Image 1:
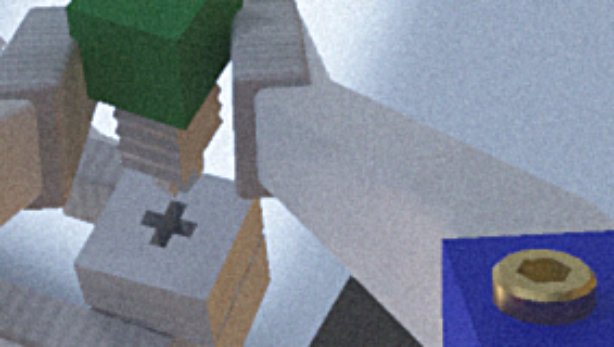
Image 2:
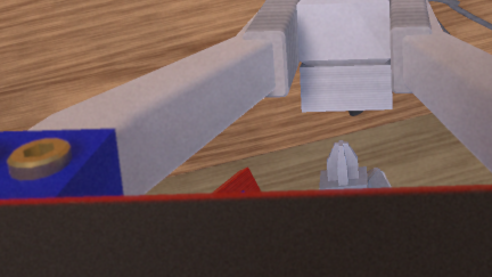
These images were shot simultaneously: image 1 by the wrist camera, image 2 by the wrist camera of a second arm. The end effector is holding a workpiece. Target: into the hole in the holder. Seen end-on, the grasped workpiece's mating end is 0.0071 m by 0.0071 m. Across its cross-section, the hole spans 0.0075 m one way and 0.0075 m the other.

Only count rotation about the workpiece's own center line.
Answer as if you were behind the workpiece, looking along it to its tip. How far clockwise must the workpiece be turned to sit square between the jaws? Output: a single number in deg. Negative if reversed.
-26
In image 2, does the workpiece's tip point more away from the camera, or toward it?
toward
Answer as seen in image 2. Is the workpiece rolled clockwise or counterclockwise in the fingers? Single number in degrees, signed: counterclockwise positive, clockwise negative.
26
